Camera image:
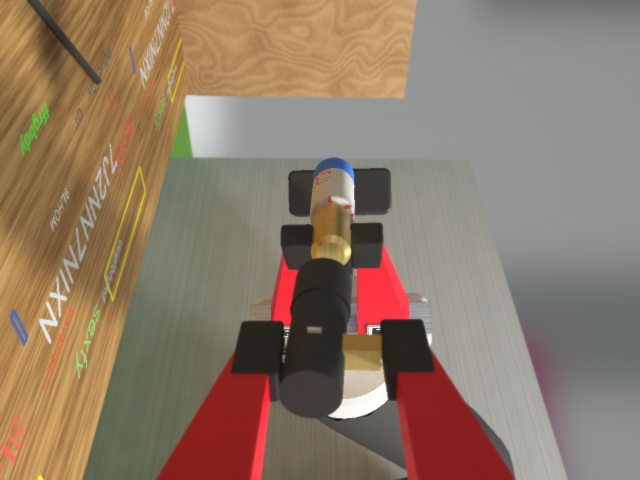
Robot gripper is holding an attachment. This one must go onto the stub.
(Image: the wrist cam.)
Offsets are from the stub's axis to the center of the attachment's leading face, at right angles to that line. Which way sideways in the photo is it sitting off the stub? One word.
left
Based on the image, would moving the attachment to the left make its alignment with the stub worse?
Yes
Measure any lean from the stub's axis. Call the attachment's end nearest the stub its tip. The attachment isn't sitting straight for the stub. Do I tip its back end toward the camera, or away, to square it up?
Toward
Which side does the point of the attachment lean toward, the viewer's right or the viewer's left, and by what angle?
The viewer's right, 2°
